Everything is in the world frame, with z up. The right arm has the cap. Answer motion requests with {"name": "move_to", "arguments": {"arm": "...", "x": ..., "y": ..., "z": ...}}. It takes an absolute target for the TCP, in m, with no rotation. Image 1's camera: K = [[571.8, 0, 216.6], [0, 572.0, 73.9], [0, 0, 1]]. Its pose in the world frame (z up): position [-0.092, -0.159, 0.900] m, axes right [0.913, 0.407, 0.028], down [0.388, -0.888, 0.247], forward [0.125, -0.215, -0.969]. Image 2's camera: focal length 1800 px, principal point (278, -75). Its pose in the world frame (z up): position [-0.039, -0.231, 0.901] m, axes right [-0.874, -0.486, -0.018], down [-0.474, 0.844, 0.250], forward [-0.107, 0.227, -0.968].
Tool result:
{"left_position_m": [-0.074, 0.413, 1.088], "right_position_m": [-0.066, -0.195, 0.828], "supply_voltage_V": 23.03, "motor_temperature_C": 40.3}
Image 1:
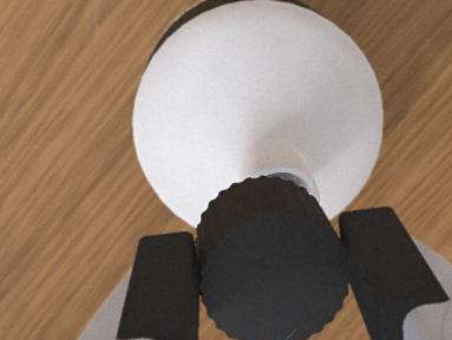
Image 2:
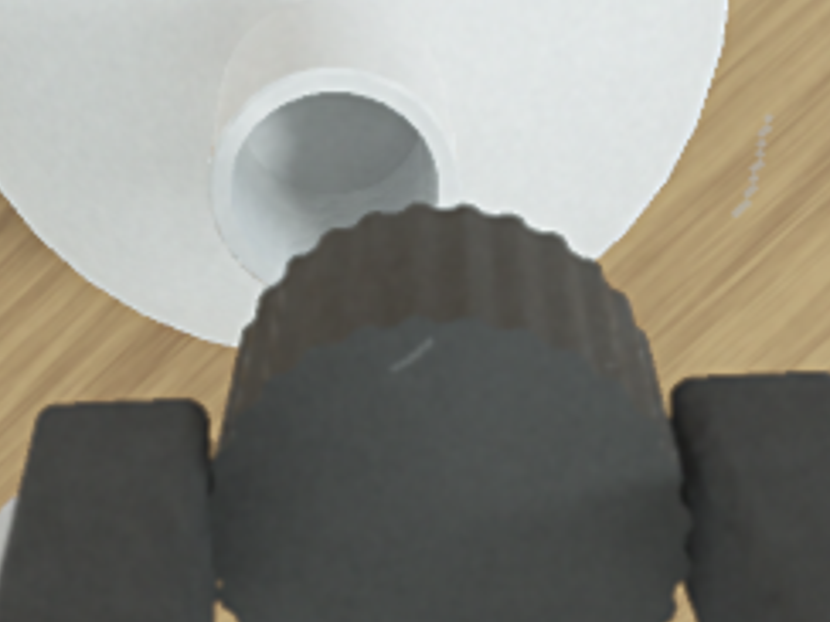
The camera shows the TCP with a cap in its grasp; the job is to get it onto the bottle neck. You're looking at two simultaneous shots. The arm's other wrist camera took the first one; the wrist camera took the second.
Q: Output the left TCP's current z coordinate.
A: 1.088
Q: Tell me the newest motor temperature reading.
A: 40.3 C
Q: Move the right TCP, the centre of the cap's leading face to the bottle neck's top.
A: {"name": "move_to", "arguments": {"arm": "right", "x": -0.060, "y": -0.196, "z": 0.811}}
